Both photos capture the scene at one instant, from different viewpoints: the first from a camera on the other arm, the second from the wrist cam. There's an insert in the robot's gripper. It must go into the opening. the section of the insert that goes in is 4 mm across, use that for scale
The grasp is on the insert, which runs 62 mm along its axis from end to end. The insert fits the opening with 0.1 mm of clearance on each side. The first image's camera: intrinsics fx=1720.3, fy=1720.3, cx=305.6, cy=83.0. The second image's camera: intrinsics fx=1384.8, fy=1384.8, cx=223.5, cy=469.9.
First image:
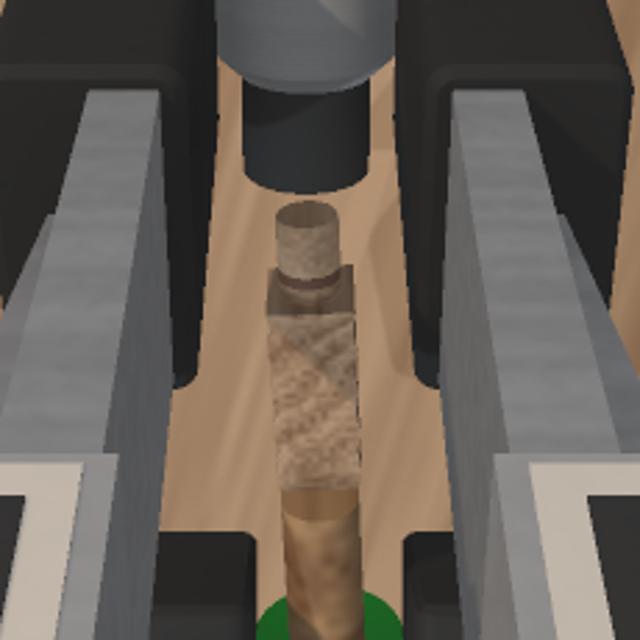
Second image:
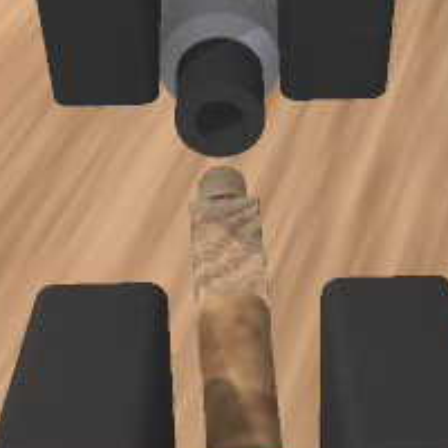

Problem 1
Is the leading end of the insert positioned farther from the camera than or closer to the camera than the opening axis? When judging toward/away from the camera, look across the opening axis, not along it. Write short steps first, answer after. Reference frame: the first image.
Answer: The first image: tip at [306, 214], opening at [306, 167]
The second image: tip at [221, 183], opening at [220, 121]
Let g be the gap along the axis, d the offset away from the first image's camera, and s the offset to the right in the first image
s ≈ 0.0 mm
In the first image it looks 2.9 mm out along the axis: 0.91 g - 0.42 d = 2.9
In the second image it looks 5.0 mm out along the axis: 0.61 g + 0.8 d - 0.02 s = 5.0
Solving: g = 4.5 mm, d = 2.8 mm
Final answer: Farther
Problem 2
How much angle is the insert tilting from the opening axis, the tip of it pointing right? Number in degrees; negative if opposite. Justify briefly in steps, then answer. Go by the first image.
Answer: Tip at [306, 214]
30 mm back along its center line: [326, 600]
If it were straight, that would be at [306, 605]
The difference has a component of 20.0 px right
At about 14.44 px/mm, that's 20.0 / 14.44 = 1.4 mm
Its back end leans asin(1.4 / 30) = 3° that way, so its tip points left
Final answer: -3
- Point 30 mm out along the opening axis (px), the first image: [306, 577]
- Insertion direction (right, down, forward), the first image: [0.00, -0.93, -0.37]
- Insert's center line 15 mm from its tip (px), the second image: [232, 313]
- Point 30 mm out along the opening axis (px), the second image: [222, 388]
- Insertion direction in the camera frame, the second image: [-0.01, -0.78, 0.62]
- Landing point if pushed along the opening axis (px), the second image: [221, 149]
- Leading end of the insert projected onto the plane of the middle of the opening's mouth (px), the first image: [306, 147]
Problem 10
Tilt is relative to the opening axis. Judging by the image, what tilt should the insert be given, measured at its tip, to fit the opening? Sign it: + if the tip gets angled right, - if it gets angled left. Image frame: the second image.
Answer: 3°
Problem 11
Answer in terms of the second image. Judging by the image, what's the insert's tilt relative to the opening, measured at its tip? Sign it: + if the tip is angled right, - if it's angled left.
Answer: -3°
